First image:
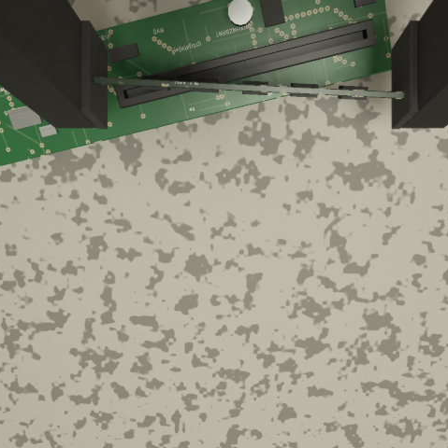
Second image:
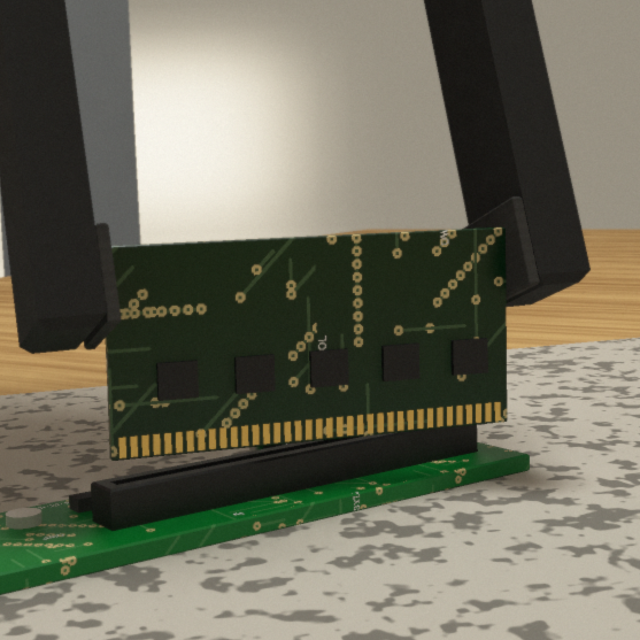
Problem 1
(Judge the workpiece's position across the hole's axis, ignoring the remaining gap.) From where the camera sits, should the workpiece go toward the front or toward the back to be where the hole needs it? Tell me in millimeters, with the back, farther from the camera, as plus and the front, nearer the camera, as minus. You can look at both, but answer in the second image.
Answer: +5.8 mm

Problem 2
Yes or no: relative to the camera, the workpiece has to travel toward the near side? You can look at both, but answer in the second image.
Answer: No

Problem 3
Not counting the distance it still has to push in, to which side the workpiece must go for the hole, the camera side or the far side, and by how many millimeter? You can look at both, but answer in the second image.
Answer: To the far side, 5.8 mm.

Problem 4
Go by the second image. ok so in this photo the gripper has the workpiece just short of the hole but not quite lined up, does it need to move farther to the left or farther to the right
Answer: farther to the left

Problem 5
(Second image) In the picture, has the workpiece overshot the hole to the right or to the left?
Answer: It has overshot to the right.

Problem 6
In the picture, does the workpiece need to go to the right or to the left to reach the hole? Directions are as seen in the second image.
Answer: It needs to go to the left.
